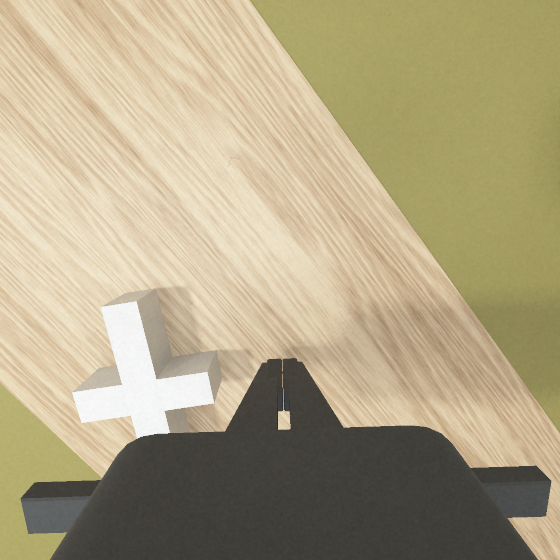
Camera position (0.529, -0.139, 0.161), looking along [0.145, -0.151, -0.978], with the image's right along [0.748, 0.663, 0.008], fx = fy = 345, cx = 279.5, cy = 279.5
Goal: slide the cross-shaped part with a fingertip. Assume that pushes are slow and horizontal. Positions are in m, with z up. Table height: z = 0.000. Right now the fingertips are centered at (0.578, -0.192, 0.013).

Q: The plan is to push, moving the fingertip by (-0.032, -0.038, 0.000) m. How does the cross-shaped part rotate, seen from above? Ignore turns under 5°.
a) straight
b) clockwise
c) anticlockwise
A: a

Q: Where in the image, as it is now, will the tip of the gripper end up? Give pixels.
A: (175, 380)
